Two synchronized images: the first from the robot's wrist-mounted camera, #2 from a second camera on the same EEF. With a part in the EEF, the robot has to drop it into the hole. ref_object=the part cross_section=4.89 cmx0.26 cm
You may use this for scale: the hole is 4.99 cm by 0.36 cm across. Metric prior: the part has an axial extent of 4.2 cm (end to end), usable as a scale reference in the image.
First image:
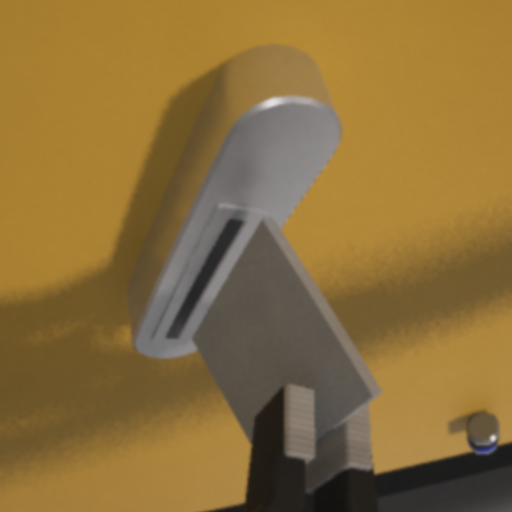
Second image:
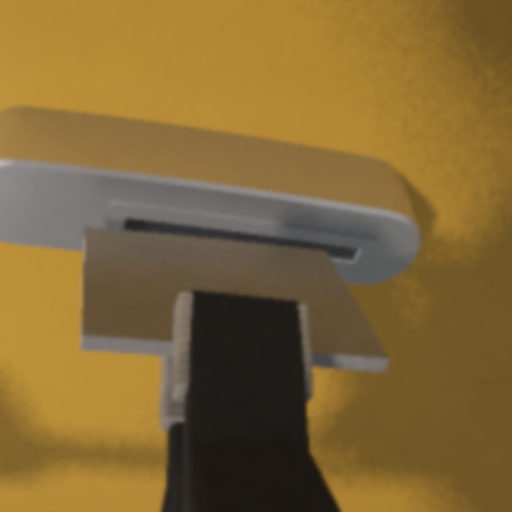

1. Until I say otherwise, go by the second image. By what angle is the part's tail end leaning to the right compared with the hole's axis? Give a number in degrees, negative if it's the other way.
6

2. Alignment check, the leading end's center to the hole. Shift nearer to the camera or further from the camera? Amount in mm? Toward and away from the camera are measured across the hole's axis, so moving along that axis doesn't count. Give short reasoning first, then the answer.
The second image: leading end at (207, 243), hole at (244, 240)
The first image: leading end at (226, 284), hole at (200, 286)
Let g be the gap along the axis, d the offset away from the second image's camera, and s the offset to the right in the second image
s ≈ -7.5 mm
In the second image it looks -0.2 mm out along the axis: 0.7 g + 0.72 d + 0.02 s = -0.2
In the first image it looks 6.0 mm across the axis (right is positive): -0.99 d - 0.11 s = 6.0
Solving: g = 5.3 mm, d = -5.2 mm
Answer: 5.2 mm further

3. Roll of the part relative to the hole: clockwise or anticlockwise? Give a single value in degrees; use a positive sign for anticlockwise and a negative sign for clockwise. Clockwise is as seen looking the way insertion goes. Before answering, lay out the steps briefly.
Across its leading end, its midline runs from (83, 232) to (324, 256)
Matched to the hole, that would run from (84, 229) to (323, 259)
So it's rolled about 1° anticlockwise
Answer: 1

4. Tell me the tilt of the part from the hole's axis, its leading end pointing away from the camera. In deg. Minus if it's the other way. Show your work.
If it were straight, the part would be seen about 44° from end-on
It's seen about 25° from end-on
Its tail end leans 44 - 25 = 19° nearer to the camera, so its leading end points further from the camera
Answer: 19
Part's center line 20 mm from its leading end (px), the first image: (267, 355)
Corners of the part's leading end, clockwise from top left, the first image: (261, 218), (272, 216), (199, 335), (191, 338)
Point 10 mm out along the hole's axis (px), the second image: (248, 275)
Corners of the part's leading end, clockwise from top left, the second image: (84, 226), (325, 250), (322, 262), (83, 238)
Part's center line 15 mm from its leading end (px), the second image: (217, 276)
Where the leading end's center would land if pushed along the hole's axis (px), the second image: (206, 225)
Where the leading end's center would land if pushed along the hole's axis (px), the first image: (222, 266)
